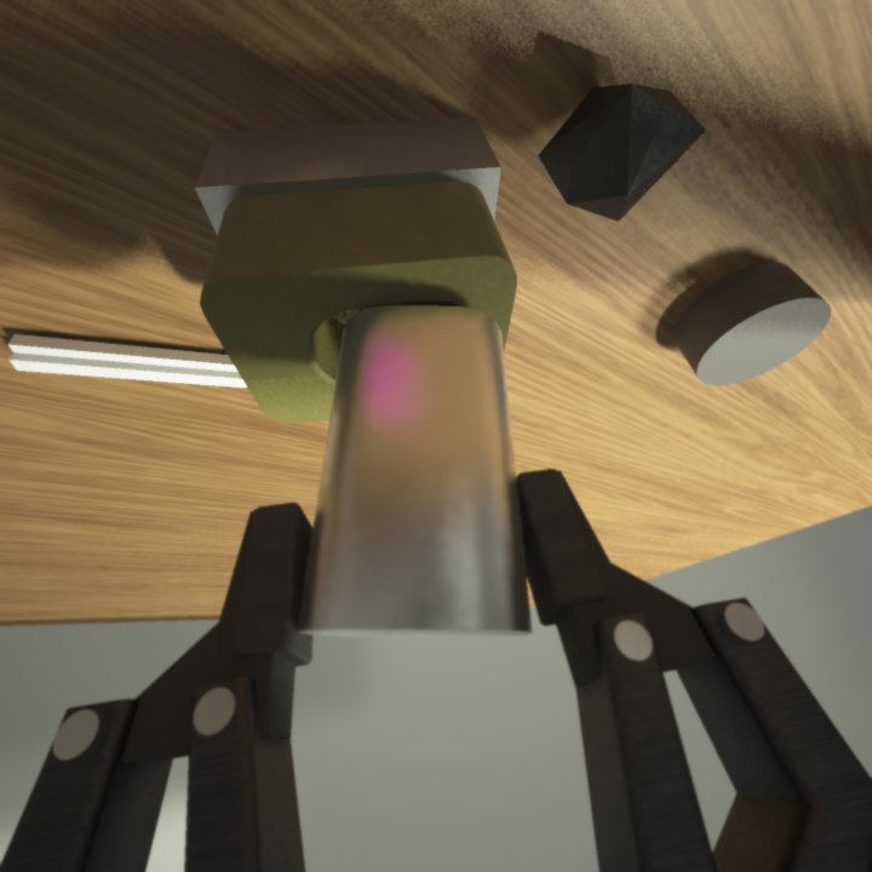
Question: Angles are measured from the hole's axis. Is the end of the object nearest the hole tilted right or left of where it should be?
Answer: right
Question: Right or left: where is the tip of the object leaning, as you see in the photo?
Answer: right
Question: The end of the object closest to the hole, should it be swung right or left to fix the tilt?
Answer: It should be swung left.
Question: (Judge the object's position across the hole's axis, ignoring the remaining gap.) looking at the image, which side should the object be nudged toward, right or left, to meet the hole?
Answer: left
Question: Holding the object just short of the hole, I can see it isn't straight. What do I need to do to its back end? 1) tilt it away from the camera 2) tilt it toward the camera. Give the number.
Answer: 2
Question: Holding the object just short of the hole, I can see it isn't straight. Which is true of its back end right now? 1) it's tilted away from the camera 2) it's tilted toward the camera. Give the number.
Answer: 1
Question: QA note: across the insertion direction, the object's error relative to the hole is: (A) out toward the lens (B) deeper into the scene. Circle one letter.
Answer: A
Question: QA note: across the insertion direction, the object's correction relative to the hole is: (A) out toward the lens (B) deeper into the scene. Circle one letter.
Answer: B
